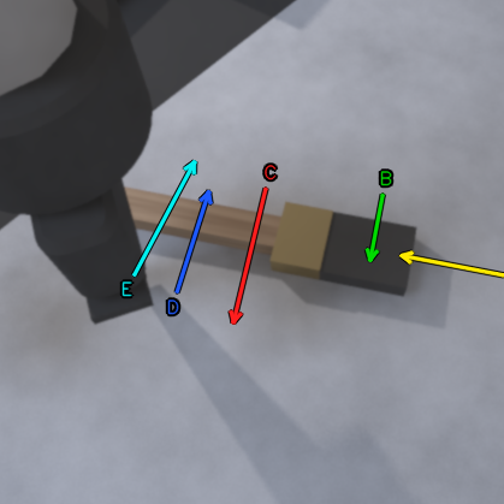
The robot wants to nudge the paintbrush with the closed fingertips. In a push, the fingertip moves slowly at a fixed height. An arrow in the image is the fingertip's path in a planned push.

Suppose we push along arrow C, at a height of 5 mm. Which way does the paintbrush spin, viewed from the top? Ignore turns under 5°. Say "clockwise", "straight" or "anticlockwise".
anticlockwise
